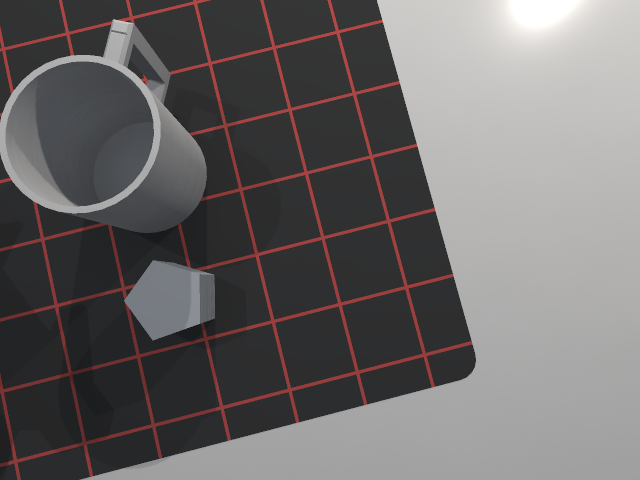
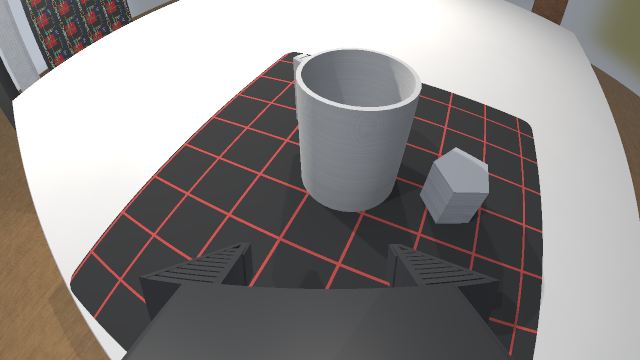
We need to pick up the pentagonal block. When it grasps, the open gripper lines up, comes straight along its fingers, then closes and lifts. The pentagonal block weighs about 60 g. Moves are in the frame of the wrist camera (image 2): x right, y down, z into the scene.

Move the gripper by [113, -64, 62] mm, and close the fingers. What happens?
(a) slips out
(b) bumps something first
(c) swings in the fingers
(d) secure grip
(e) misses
e

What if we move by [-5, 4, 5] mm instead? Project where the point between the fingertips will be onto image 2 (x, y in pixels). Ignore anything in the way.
[309, 265]

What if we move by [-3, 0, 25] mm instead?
[314, 249]

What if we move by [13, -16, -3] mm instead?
[346, 230]
